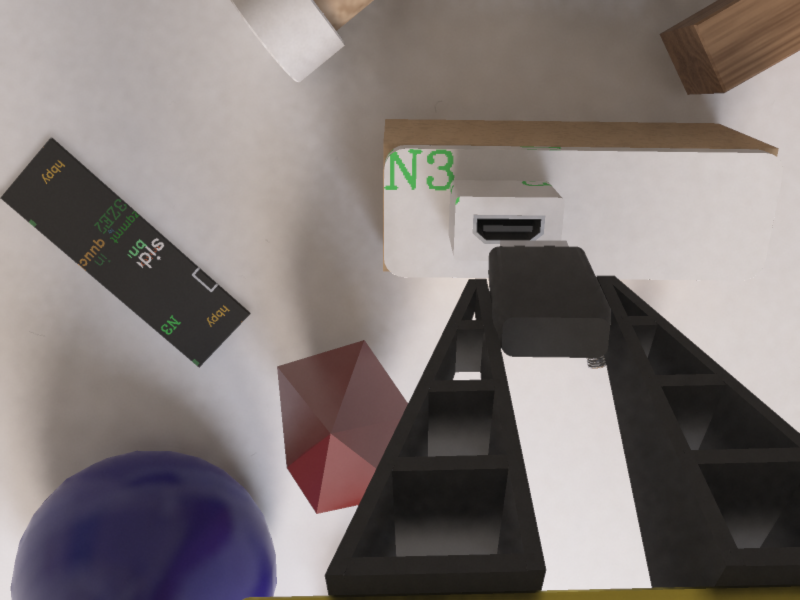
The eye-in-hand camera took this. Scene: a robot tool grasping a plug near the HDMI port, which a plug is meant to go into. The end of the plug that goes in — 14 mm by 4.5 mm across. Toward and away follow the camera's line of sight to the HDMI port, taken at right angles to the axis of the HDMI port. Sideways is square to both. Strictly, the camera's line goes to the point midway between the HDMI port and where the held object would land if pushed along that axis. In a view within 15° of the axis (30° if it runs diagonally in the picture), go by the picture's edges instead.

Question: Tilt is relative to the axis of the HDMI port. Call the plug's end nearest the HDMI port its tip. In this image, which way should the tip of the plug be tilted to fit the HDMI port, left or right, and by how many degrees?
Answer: Left, 5 degrees
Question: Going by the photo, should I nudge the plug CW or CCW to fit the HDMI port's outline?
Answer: Nudge it 2° CW.
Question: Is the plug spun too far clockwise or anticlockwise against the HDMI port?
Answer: anticlockwise
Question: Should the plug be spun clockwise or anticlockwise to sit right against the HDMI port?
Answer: clockwise
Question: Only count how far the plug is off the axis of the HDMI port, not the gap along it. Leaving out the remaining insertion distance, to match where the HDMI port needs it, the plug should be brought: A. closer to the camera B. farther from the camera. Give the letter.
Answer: A
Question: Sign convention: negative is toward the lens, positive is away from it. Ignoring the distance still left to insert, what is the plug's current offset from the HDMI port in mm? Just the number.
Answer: 3
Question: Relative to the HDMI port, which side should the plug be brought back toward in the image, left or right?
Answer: Left
